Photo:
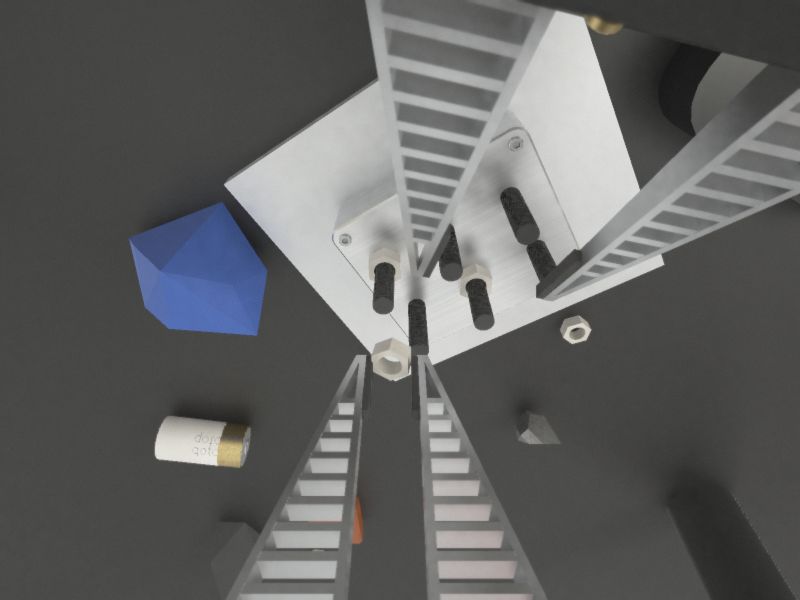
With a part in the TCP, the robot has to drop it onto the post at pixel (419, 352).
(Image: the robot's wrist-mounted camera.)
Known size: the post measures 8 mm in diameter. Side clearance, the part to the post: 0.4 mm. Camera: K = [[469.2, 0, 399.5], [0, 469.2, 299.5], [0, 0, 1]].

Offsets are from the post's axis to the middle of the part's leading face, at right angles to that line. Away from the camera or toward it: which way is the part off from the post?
toward

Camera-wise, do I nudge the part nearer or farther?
farther

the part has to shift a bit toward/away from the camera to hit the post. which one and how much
away, 9 mm

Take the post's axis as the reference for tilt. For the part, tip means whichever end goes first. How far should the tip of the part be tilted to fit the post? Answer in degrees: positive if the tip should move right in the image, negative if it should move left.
-9.7°

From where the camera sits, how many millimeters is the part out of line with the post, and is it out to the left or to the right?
10 mm, to the left

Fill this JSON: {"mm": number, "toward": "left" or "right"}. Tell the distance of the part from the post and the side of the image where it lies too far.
{"mm": 10, "toward": "left"}

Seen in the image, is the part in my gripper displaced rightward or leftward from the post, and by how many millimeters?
Leftward, 10 mm
